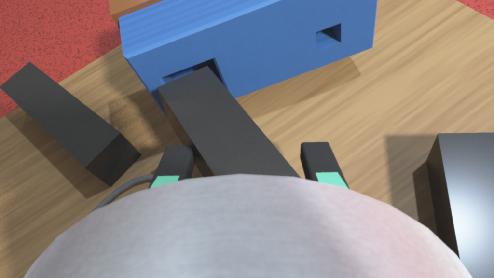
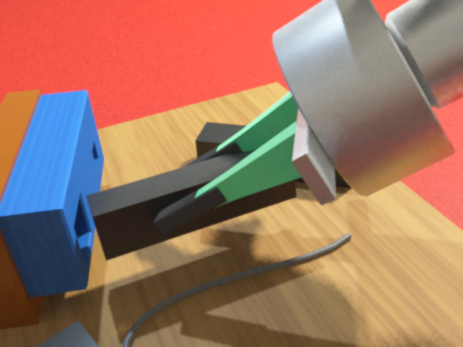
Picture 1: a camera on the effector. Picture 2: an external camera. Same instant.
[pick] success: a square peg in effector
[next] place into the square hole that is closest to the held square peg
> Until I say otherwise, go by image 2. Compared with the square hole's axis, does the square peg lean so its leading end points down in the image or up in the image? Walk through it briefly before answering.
Leading end at (95, 227)
30 mm back along its center line: (159, 207)
If it were straight, that would be at (162, 219)
The difference has a component of 11.9 px up in the image
At about 2.19 px/mm, that's 11.9 / 2.19 = 5.4 mm
Its tail end leans asin(5.4 / 30) = 10° that way, so its leading end points down in the image
=> Down
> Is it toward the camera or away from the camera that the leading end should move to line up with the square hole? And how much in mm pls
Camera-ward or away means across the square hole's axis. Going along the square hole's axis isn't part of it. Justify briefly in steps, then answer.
Image 2: leading end at (95, 227), square hole at (83, 229)
Image 1: leading end at (187, 95), square hole at (196, 87)
Let g be the gap along the axis, d the offset away from image 2's camera, and s the offset downward in image 2
s ≈ -0.3 mm
In image 2 it looks 5.3 mm out along the axis: 0.98 g + 0.22 d = 5.3
In image 1 it looks -4.6 mm across the axis (right is positive): 0.86 d - 0.52 s = -4.6
Solving: g = 6.6 mm, d = -5.5 mm
=> Away, 5.5 mm
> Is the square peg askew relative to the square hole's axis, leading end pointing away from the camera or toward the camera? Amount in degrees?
Toward, 12 deg
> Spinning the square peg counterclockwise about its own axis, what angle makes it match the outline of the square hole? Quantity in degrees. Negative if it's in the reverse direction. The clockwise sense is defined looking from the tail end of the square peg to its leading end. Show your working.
Across its leading end, its midline runs from (89, 205) to (102, 248)
Matched to the square hole, that would run from (90, 208) to (101, 245)
So it's rolled about 11° clockwise
=> +11
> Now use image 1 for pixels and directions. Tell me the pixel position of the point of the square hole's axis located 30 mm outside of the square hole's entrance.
(210, 139)
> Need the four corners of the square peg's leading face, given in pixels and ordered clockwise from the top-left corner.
(157, 87), (207, 65), (214, 103), (169, 124)
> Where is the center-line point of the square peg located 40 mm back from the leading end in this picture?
(234, 160)
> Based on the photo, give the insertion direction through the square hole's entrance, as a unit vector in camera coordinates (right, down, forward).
[-0.27, -0.79, 0.56]
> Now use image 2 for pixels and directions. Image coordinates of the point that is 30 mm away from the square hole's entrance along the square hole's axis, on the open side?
(149, 221)
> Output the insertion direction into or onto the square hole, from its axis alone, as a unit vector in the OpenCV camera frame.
[-0.99, 0.12, -0.07]
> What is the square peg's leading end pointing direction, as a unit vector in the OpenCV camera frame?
[-0.92, 0.28, -0.28]
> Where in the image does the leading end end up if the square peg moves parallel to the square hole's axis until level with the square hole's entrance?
(80, 229)
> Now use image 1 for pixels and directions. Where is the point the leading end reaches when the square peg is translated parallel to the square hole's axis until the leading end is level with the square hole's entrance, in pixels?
(185, 84)
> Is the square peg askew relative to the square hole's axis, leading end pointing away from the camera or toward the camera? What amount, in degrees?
Away, 3 deg
